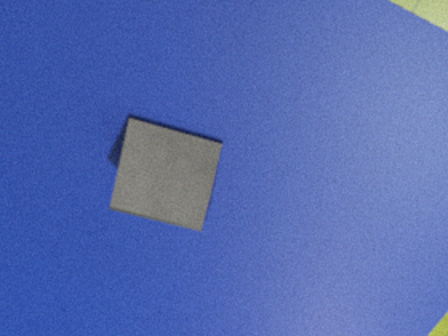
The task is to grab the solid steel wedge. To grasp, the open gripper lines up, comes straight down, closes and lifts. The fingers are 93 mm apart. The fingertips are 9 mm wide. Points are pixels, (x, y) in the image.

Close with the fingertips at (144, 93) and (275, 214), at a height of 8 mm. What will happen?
It slips out of the fingers as they lift.
